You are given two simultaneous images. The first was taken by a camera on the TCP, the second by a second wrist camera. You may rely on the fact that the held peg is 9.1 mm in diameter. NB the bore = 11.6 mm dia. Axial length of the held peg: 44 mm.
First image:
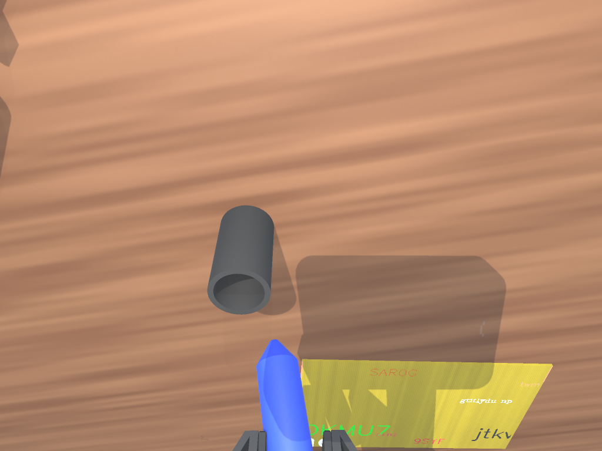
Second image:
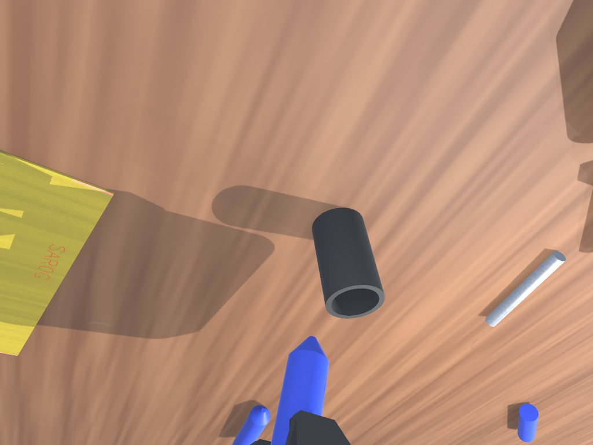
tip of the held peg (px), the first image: (274, 341)
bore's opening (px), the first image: (239, 292)
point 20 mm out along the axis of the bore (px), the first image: (229, 366)
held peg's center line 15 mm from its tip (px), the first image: (283, 407)
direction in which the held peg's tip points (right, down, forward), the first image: [-0.16, -0.77, 0.62]
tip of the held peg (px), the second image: (312, 338)
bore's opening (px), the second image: (355, 302)
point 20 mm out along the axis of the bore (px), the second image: (373, 383)
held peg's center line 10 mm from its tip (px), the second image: (305, 379)
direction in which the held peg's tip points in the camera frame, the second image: [0.17, -0.73, 0.67]
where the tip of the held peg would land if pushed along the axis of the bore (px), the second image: (308, 311)
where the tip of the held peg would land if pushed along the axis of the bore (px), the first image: (275, 317)
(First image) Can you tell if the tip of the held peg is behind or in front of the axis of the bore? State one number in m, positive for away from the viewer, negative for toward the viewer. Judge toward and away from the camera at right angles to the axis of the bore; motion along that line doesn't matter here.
0.007
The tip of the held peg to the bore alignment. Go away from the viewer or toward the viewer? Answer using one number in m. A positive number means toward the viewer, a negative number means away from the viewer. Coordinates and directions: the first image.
0.007
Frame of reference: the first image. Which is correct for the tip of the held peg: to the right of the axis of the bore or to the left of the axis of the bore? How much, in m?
0.009 m right
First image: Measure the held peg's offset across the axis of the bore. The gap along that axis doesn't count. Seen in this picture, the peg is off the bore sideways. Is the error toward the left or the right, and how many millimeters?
Toward the right, 9 mm
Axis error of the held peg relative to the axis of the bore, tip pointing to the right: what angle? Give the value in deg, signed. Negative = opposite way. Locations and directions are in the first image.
-10
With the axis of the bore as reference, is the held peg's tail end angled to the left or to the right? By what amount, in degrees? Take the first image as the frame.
10 deg right
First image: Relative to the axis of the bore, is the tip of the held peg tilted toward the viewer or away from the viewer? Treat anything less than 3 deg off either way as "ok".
toward
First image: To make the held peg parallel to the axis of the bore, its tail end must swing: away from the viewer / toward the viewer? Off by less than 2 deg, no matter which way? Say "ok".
toward
